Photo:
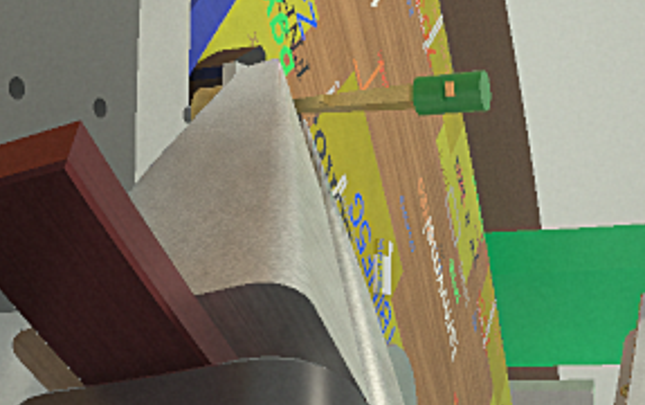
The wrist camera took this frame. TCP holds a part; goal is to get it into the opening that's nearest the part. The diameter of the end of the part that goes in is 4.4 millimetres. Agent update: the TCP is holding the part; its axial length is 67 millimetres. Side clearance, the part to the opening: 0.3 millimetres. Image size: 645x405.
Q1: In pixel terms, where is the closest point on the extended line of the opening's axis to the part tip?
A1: [183, 99]
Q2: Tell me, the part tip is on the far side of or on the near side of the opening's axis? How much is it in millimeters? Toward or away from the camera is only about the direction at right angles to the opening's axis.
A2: Far side, 1.3 mm
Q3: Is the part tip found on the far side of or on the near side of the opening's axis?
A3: Far side
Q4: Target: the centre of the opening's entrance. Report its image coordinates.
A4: [100, 107]
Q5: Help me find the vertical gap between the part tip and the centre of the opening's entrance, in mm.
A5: 24.1 mm
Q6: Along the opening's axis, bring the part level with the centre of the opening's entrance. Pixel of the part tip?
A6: [105, 122]
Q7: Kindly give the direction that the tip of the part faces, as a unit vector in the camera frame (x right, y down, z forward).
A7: [-0.89, 0.09, 0.45]
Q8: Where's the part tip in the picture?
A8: [188, 115]
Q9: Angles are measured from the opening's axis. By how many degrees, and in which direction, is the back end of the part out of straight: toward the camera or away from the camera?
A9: 2°, toward the camera
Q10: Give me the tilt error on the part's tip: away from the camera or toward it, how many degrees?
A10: Away from the camera, 2°
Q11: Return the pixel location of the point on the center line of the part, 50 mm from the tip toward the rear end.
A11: [399, 98]
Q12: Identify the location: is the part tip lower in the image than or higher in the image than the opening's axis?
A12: Lower
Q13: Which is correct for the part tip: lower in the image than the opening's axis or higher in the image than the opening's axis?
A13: Lower
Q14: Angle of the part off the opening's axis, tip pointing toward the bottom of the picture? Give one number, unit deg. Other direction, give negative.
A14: 0
